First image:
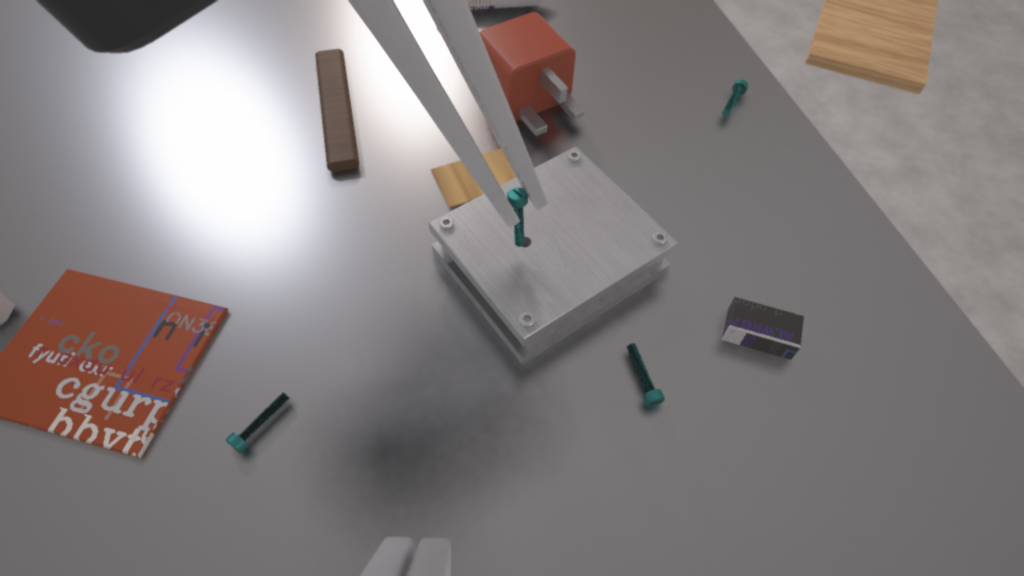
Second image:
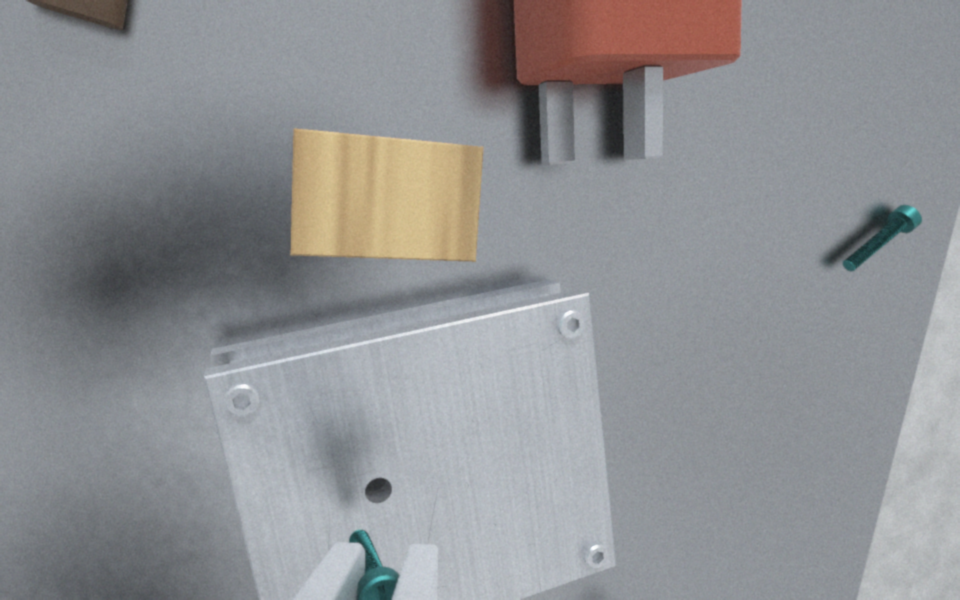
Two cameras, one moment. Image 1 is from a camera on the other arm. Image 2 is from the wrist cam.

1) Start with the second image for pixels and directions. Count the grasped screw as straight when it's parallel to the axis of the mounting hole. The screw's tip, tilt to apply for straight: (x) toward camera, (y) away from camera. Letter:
x
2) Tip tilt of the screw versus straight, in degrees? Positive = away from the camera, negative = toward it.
+8°
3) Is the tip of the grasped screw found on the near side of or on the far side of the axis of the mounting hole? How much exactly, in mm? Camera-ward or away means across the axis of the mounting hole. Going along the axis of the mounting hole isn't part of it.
4 mm to the far side
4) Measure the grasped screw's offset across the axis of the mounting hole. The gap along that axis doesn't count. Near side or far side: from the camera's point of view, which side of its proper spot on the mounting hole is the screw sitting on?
Far side
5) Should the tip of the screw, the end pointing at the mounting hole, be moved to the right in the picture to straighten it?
Yes
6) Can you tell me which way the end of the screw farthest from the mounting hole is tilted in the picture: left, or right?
Right
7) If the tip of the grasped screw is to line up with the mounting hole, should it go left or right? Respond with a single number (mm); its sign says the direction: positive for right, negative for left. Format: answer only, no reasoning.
6
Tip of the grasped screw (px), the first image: (519, 243)
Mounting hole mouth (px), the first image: (524, 241)
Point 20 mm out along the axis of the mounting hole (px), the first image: (526, 209)
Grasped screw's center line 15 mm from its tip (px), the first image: (518, 214)
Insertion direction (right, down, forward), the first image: [-0.02, 0.56, 0.83]
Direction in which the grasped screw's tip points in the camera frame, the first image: [0.04, 0.67, 0.74]
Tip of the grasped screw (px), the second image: (359, 539)
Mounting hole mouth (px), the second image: (378, 490)
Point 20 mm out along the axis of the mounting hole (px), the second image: (397, 543)
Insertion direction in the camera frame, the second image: [-0.31, -0.17, 0.93]
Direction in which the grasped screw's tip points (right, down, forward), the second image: [-0.33, -0.02, 0.94]
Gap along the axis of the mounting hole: 8 mm
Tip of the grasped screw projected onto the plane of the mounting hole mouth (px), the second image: (353, 518)
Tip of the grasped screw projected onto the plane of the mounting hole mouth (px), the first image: (519, 255)
